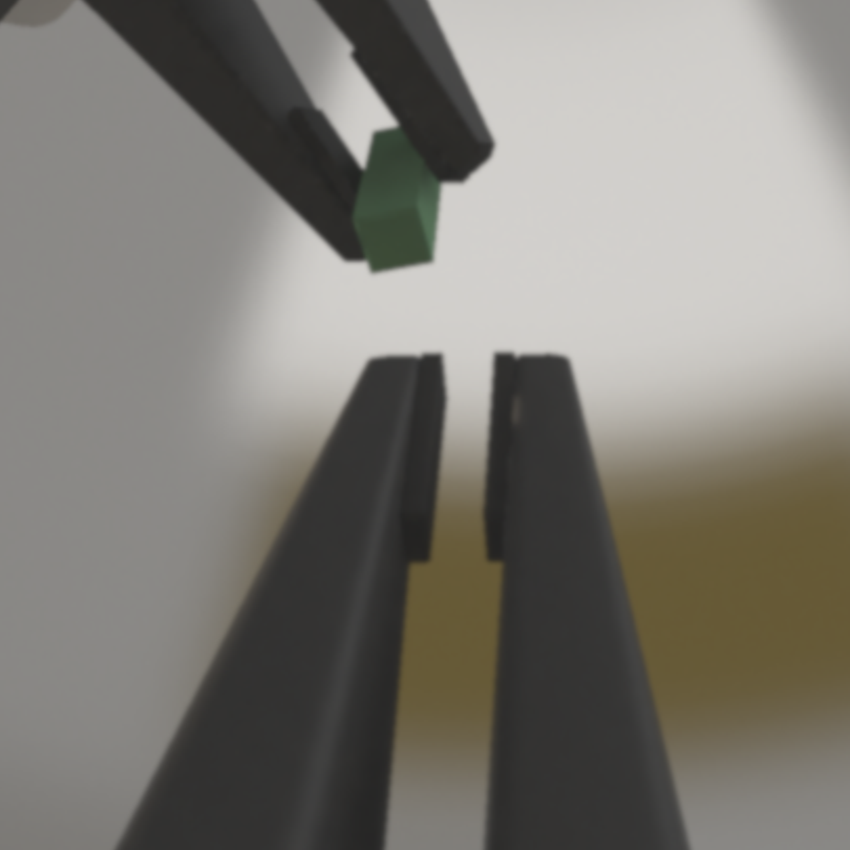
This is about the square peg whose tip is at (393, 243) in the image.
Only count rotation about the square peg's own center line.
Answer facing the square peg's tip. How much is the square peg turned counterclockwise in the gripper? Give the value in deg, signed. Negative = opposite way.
-32

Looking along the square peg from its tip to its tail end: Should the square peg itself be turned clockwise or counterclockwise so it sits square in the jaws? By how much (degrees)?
counterclockwise, 32 deg

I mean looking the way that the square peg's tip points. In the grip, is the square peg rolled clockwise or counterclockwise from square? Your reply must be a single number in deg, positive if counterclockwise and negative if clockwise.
32

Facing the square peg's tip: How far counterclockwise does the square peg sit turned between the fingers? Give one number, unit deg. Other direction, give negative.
-32
